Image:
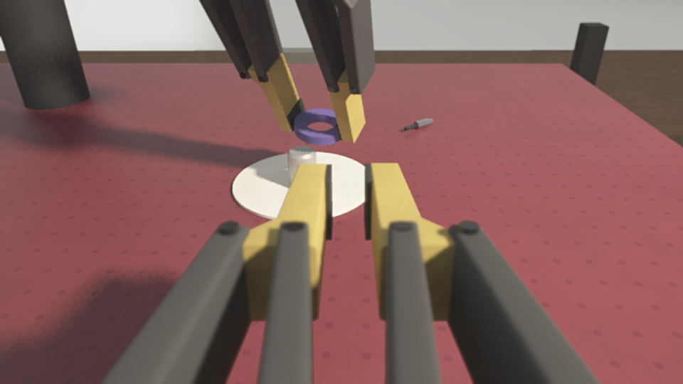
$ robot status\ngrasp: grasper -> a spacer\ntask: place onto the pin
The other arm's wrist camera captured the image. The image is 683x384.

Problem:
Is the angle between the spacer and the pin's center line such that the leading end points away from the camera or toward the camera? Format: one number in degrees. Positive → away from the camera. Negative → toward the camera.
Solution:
+12
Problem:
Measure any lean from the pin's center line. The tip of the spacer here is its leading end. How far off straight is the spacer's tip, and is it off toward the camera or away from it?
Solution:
12°, away from the camera
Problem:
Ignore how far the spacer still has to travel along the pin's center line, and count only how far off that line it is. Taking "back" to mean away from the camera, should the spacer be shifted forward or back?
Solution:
forward
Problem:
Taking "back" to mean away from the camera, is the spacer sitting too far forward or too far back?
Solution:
too far back
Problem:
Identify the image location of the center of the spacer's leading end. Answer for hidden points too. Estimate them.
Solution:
[320, 130]
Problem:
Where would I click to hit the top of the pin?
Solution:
[301, 150]
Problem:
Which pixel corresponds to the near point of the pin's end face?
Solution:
[301, 155]
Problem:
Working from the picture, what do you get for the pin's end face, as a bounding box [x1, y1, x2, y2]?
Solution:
[289, 145, 313, 155]
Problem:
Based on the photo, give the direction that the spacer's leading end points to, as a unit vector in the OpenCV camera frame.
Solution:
[-0.04, 0.76, 0.65]
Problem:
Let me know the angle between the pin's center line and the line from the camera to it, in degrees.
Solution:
66
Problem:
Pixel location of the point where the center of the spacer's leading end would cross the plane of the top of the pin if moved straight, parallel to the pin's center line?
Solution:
[320, 145]
